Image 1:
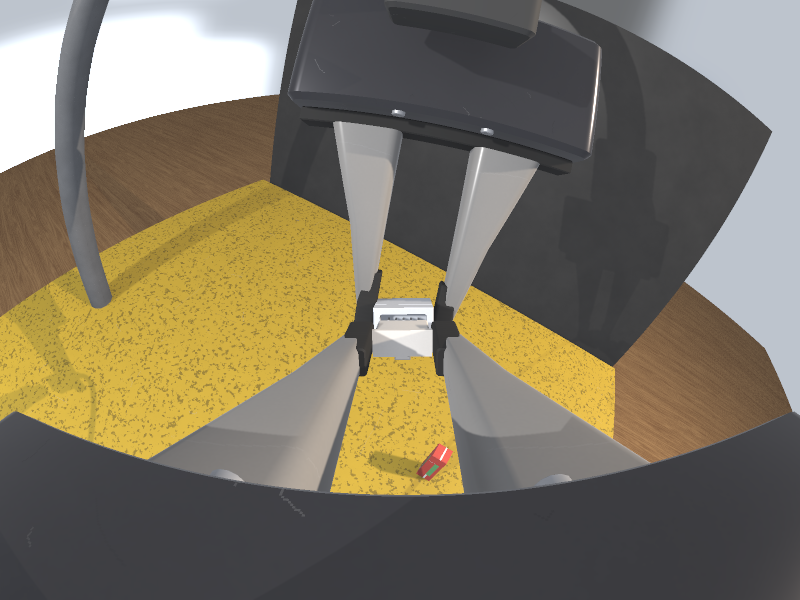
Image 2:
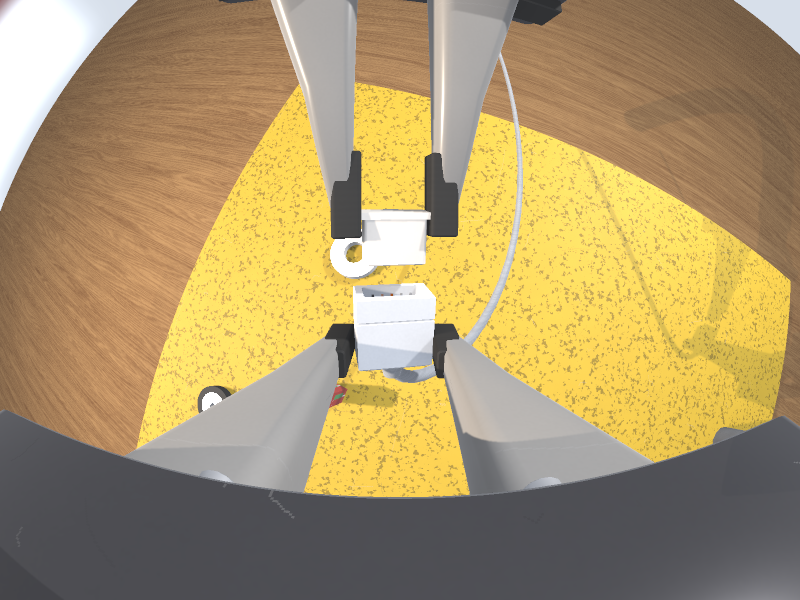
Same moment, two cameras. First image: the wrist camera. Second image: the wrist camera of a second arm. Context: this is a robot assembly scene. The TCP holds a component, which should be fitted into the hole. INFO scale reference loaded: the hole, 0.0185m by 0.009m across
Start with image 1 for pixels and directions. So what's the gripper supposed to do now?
It's lined up and straight, so guide it straight in.
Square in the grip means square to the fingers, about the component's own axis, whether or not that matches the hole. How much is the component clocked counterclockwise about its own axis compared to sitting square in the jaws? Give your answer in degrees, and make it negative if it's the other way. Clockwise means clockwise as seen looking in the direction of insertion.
0
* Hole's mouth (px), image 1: x=403, y=325
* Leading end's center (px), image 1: x=403, y=331
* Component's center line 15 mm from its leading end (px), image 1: x=402, y=343
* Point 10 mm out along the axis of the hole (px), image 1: x=403, y=332
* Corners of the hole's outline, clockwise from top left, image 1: x=379, y=314, x=427, y=314, x=427, y=336, x=380, y=336
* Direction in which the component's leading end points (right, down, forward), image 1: [0.03, -0.17, 0.99]
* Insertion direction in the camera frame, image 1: [0.03, -0.17, 0.99]
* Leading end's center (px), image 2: x=393, y=262
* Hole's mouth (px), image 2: x=392, y=290
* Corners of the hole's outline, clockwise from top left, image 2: x=361, y=287, x=418, y=285, x=425, y=294, x=364, y=297
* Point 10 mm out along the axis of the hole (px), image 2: x=393, y=259
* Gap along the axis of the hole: 9 mm
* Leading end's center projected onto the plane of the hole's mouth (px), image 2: x=392, y=290
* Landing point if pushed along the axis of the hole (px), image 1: x=403, y=325
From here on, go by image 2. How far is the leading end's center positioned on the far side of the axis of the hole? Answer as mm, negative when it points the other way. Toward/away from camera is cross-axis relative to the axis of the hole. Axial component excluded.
0
